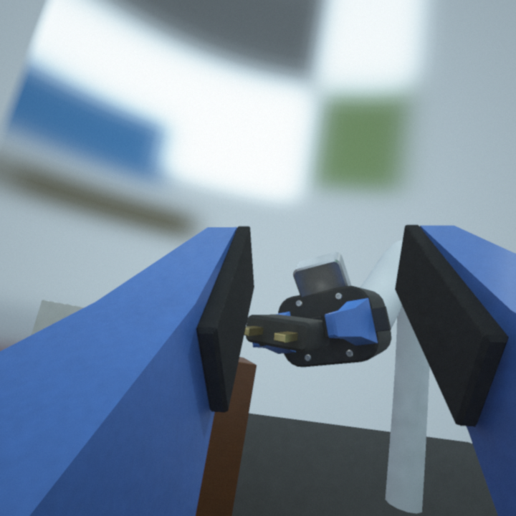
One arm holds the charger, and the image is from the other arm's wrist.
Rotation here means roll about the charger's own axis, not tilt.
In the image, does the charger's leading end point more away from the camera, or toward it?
toward
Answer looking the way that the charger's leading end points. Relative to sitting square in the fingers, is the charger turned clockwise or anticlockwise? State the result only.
anticlockwise
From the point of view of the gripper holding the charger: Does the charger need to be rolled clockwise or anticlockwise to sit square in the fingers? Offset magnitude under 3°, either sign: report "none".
clockwise
